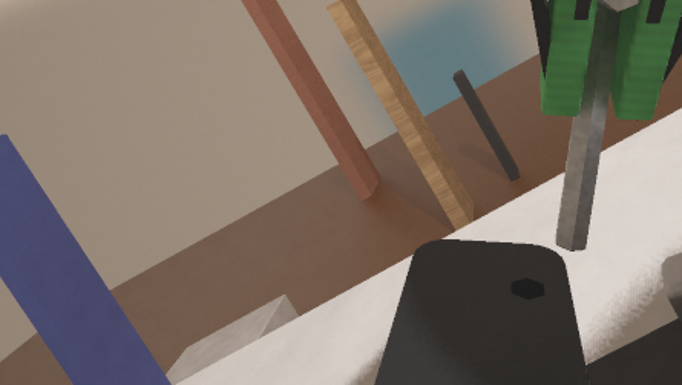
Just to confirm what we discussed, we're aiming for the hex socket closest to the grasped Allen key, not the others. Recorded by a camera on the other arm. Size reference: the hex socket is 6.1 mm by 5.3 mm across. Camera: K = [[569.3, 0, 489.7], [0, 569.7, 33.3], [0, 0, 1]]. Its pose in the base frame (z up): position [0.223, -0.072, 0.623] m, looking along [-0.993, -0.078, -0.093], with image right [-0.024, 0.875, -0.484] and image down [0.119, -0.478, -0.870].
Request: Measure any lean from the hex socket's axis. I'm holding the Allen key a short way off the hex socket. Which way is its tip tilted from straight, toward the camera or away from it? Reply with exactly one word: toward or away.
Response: toward

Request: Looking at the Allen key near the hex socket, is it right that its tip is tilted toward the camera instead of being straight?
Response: Yes

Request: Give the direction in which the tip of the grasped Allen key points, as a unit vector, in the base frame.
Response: [0.03, -0.59, -0.80]

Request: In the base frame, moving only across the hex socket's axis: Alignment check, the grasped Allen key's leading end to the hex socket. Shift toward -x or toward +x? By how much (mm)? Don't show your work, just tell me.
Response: -x, 2.7 mm

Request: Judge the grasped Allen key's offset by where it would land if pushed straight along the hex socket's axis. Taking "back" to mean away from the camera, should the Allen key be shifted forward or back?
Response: back

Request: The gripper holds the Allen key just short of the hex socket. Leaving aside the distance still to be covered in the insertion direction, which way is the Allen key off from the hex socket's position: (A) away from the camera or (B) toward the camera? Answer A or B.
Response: B

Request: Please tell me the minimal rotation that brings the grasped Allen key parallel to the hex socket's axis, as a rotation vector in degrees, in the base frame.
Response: [5, 2, -2]

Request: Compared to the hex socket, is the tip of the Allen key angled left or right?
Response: Left.

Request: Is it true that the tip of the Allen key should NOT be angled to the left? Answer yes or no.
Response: yes

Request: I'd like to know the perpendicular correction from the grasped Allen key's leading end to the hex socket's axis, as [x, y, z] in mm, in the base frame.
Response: [-2.7, -4.9, 3.1]

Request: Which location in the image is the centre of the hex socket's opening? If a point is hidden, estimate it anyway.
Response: (527, 288)

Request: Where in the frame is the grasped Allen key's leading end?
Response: (570, 244)

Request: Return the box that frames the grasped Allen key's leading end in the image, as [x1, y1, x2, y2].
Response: [555, 237, 585, 252]

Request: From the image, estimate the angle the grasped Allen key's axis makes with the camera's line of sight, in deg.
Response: 66 deg

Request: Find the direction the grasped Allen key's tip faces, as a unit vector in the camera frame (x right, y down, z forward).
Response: [-0.13, 0.99, 0.09]

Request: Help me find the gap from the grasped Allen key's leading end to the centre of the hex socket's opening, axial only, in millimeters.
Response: 9.3 mm

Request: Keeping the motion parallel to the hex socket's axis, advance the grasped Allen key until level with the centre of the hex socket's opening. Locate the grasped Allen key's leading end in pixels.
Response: (565, 301)
